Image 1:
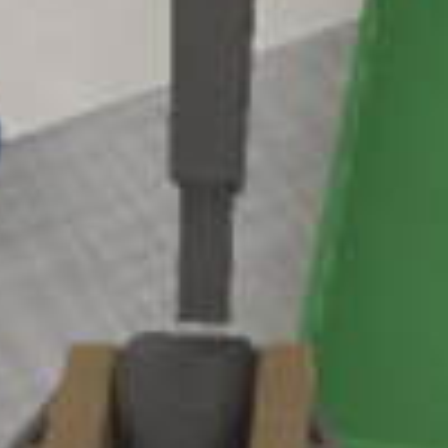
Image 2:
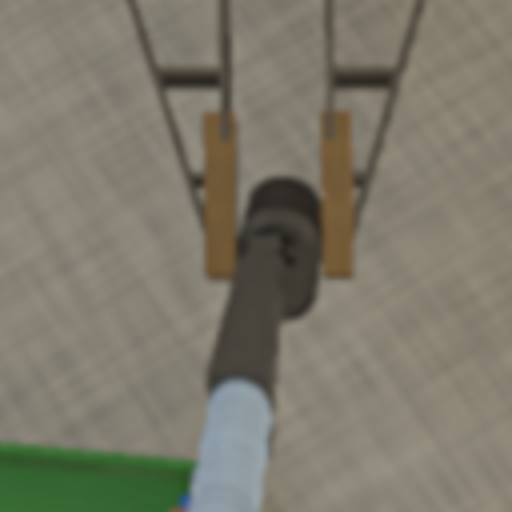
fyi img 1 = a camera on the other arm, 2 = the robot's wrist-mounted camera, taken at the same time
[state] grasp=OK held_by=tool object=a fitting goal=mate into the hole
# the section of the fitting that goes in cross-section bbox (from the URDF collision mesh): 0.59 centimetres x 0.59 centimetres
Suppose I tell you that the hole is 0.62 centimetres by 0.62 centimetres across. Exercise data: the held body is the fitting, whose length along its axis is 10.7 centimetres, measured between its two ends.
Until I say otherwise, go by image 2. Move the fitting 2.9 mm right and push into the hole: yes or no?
No. Turn the fitting 3° clockwise, as seen from its rear end. Then make that move, and guide it straight in.
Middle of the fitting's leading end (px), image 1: (203,323)
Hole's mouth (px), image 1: (180,334)
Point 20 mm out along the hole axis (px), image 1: (186,169)
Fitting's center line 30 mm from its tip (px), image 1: (211,74)
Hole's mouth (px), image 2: (280,250)
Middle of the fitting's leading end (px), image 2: (266,249)
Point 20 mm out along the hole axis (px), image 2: (274,294)
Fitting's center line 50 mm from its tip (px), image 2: (245,377)
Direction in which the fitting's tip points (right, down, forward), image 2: [0.01, -0.62, 0.78]
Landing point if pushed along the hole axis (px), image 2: (267,246)
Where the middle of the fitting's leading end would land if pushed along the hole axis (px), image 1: (202,335)
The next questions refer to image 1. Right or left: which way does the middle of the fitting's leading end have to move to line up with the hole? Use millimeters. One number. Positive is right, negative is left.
-2.7
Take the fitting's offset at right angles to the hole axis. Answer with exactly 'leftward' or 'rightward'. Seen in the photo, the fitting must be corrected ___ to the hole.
leftward
